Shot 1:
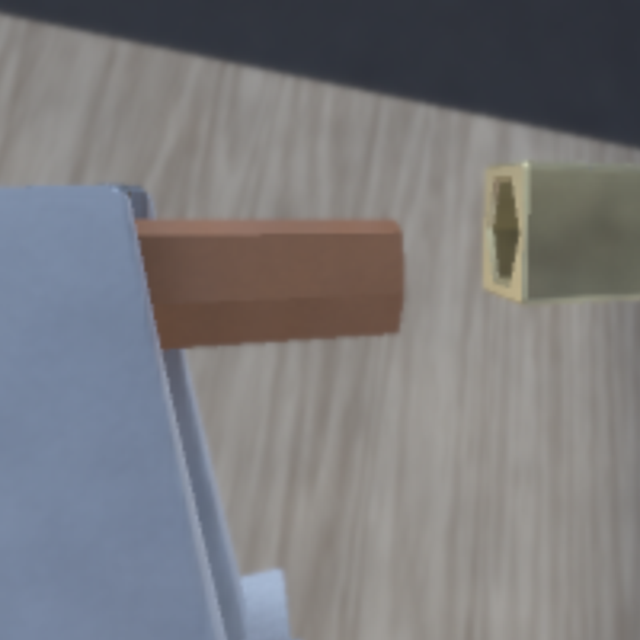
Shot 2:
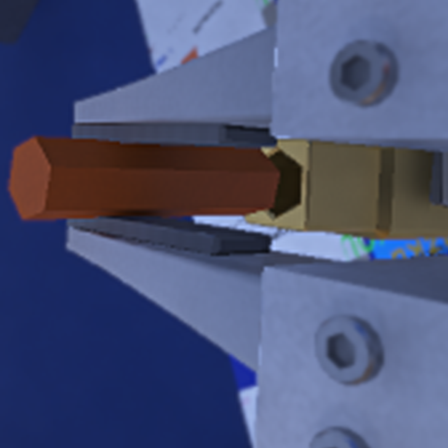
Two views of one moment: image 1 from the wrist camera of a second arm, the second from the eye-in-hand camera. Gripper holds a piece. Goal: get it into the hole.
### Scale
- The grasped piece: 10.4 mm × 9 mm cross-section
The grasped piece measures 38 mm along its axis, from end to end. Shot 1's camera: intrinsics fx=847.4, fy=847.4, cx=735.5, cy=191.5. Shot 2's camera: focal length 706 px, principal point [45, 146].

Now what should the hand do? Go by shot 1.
Turn the piece 12° counterclockwise, as seen from its back end. Move the piece 4 mm toward the top of the picture. Then slide it straight in.
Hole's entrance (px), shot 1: [501, 230]
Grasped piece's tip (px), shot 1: [396, 275]
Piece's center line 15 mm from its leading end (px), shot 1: [194, 282]
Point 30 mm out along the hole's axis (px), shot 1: [105, 234]
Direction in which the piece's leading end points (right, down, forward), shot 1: [0.87, 0.01, 0.49]
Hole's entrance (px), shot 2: [275, 183]
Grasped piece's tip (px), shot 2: [253, 181]
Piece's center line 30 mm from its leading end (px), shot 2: [85, 179]
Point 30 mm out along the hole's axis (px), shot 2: [125, 177]
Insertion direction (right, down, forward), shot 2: [0.86, 0.05, 0.52]
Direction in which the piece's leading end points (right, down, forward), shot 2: [0.85, 0.04, 0.52]
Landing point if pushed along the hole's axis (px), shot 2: [294, 183]
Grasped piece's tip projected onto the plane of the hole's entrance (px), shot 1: [502, 271]
